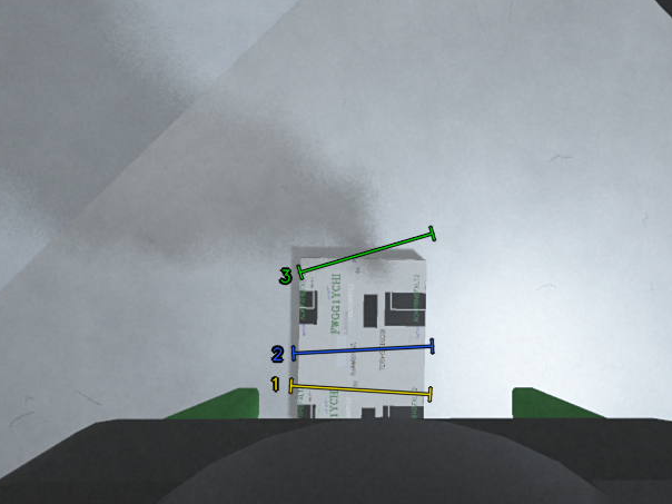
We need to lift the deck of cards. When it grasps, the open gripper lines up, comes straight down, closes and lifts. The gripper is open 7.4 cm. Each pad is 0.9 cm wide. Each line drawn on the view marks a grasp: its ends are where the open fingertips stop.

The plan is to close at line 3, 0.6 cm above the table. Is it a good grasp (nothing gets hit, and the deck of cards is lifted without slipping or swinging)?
No
